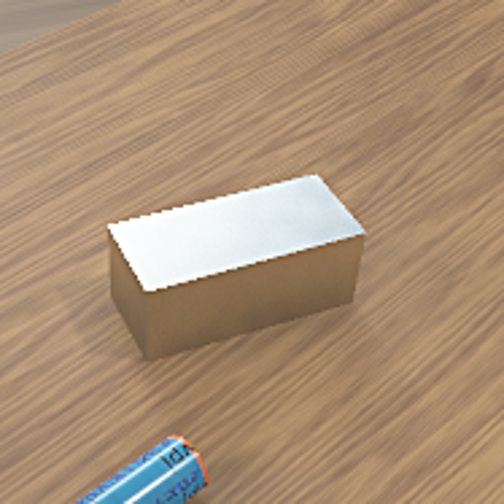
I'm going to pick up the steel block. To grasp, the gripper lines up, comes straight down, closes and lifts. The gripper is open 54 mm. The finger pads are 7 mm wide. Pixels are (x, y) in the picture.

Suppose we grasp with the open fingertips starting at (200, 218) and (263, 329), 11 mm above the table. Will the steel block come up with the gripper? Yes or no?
Yes
